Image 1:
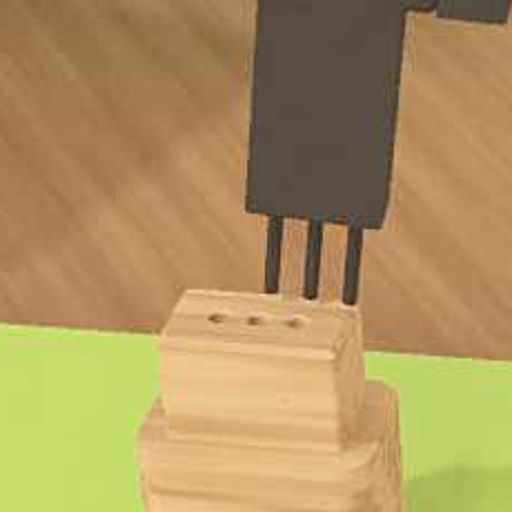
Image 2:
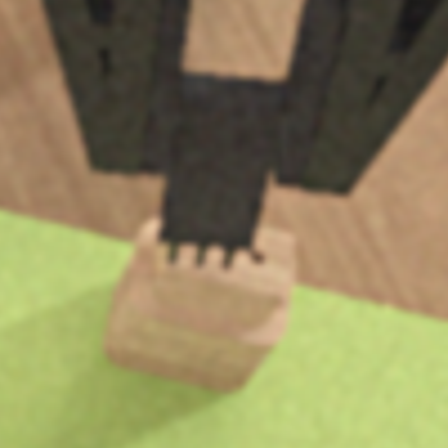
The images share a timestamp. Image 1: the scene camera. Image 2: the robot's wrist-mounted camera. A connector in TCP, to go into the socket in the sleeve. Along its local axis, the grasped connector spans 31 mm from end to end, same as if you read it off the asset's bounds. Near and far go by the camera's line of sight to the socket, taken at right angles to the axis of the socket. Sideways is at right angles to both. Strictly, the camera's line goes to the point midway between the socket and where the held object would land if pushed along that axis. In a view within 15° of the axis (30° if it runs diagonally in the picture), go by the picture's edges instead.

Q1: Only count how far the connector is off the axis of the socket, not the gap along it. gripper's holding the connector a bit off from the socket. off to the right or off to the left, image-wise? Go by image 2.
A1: to the left
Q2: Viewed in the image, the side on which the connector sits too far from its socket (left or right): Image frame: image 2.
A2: Left
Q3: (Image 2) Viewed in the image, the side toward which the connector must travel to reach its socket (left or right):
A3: Right
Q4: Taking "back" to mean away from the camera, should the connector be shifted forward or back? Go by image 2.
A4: back
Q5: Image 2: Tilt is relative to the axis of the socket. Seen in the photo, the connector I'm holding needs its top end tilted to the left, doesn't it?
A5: No
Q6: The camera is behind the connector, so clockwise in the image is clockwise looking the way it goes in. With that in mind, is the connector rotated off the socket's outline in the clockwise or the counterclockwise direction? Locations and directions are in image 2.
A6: It's rotated off in the counterclockwise direction.
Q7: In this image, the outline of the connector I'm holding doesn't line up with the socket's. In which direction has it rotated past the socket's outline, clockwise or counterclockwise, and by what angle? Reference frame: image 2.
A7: Counterclockwise, 6°.
